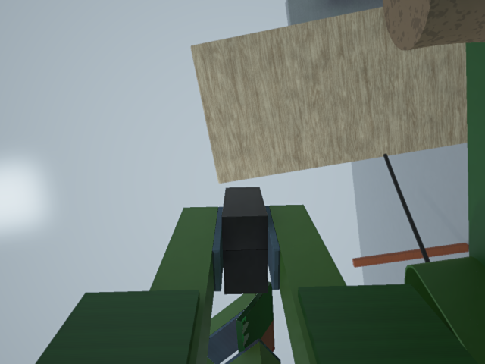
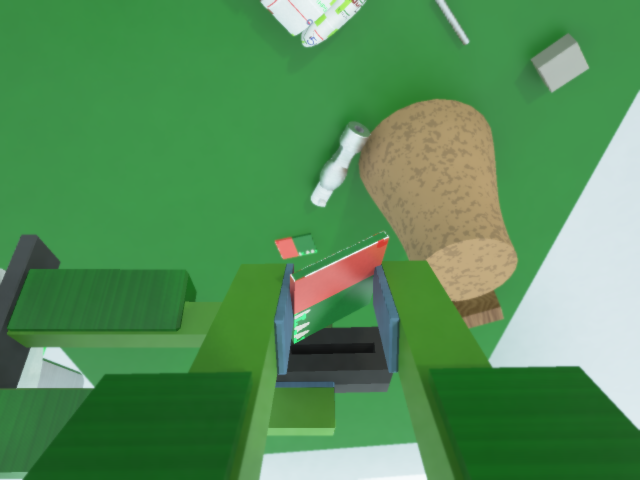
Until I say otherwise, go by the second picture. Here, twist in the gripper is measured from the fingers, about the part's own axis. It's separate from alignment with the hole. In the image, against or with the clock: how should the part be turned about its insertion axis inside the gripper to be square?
with the clock
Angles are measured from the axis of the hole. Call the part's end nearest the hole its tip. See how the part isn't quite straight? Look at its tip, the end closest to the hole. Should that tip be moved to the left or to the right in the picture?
Right
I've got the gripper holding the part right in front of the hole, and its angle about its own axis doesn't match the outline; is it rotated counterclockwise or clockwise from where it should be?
It's rotated 30.0° counterclockwise from where it should be.
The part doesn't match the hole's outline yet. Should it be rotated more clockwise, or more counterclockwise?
It should be rotated more clockwise.
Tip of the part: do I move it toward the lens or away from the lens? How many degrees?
Away from the lens, 2.5°
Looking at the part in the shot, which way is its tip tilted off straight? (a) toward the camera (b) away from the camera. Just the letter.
a
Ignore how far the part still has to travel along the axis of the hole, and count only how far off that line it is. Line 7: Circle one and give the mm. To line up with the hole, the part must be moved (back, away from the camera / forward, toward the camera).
Forward, toward the camera, 3.4 mm
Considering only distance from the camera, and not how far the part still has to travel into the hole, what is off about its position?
It is too far from the camera
